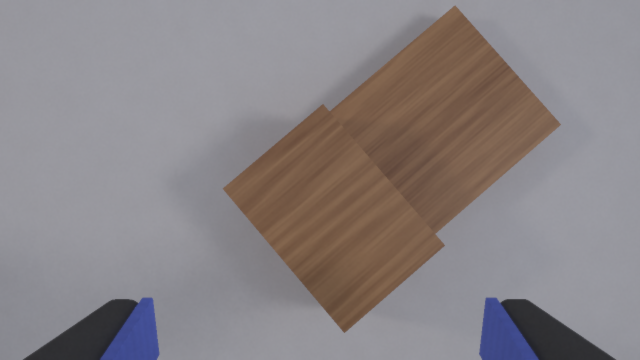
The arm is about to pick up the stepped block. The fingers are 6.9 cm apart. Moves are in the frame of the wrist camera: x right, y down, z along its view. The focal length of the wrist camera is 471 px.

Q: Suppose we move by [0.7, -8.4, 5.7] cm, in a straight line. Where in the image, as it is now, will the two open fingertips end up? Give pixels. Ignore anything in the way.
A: [237, 21] and [444, 21]

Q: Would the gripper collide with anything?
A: No

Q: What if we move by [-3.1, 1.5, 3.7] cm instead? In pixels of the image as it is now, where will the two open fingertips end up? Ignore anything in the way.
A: [93, 338] and [331, 338]

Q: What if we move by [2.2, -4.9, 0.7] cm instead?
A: [264, 102] and [568, 102]

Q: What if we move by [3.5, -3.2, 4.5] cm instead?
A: [320, 177] and [545, 177]
